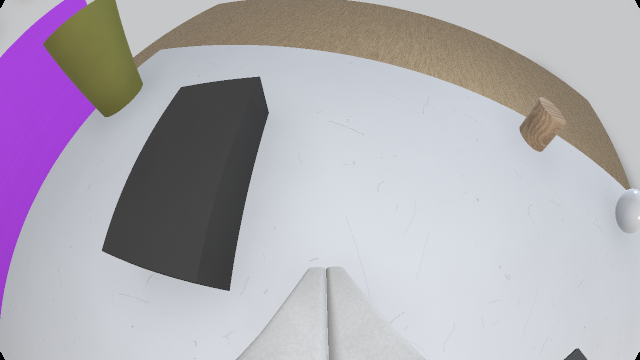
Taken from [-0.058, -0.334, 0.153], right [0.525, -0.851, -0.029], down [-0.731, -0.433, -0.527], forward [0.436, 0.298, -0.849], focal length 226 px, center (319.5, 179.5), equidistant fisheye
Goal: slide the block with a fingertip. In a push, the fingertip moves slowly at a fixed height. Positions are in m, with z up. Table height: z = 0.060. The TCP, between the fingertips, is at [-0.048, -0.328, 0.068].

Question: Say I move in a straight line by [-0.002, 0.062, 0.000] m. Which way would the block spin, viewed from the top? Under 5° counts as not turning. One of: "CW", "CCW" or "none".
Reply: CW

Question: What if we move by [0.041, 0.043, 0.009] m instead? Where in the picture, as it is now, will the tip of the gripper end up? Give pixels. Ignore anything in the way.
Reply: [290, 139]

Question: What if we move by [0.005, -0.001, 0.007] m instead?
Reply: [334, 260]

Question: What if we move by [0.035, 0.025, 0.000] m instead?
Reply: [318, 177]
